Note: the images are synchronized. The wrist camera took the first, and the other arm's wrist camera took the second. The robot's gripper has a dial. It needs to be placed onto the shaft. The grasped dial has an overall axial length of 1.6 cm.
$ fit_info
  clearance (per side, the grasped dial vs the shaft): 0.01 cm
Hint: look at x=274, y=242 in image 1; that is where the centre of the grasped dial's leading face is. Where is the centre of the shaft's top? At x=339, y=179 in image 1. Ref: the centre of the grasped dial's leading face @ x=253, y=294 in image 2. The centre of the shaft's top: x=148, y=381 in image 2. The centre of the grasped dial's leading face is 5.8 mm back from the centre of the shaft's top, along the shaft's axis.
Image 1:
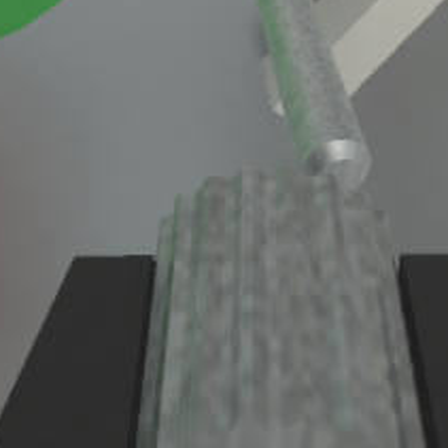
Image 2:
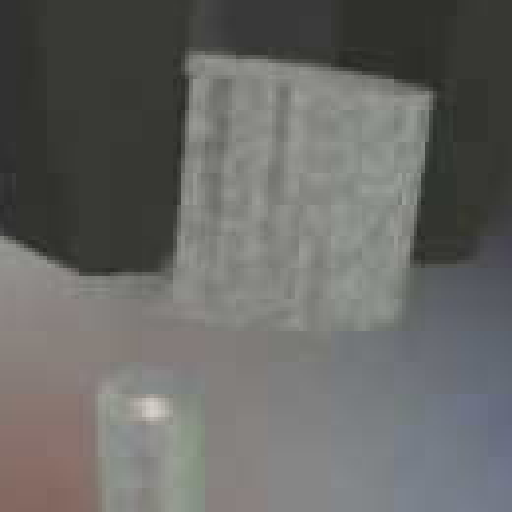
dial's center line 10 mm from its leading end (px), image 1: x=278, y=388
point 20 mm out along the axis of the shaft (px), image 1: x=419, y=440
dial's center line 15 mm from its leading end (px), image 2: x=275, y=86
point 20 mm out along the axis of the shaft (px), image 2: x=138, y=115
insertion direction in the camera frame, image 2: [-0.01, 0.83, 0.56]
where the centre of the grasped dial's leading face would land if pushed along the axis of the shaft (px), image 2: x=252, y=365
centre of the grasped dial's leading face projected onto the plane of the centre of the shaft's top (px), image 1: x=262, y=181
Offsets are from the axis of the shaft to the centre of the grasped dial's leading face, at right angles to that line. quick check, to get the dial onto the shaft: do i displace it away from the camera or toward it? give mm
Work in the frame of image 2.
toward the camera, 3 mm
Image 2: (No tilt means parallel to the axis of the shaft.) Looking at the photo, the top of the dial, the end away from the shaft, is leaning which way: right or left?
right
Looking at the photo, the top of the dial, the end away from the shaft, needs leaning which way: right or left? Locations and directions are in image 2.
left
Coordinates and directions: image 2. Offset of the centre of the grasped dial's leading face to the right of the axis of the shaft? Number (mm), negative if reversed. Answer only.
8
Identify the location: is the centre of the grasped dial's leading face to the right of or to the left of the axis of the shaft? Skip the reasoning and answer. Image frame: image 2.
right
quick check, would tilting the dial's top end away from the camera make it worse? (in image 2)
yes
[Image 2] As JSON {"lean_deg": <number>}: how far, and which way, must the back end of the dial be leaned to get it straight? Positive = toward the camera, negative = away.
{"lean_deg": 9.8}
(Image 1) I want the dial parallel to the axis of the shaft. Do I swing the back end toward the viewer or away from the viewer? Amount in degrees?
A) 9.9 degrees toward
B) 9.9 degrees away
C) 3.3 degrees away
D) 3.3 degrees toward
D
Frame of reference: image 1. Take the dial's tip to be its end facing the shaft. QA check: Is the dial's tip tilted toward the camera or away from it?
The tip is tilted 3.3° toward the camera.
